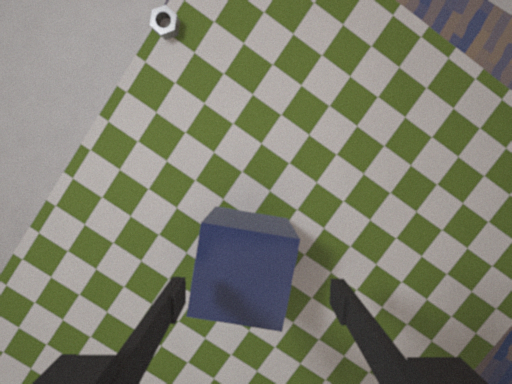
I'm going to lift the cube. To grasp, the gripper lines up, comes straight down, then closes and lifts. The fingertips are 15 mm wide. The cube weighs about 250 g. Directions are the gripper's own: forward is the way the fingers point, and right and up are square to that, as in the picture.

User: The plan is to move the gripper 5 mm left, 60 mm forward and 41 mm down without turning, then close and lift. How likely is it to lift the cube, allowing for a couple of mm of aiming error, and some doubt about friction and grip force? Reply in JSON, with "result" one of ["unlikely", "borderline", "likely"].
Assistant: {"result": "unlikely"}

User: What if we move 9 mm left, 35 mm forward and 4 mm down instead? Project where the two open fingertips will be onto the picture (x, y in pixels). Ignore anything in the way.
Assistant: [185, 270] and [301, 271]

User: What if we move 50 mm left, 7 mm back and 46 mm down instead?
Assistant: [88, 377] and [235, 378]

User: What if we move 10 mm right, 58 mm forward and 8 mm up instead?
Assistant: [218, 243] and [321, 245]

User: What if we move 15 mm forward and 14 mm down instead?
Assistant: [192, 300] and [321, 301]

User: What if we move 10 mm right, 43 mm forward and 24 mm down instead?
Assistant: [215, 294] and [324, 295]

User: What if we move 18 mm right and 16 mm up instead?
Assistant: [220, 262] and [365, 263]
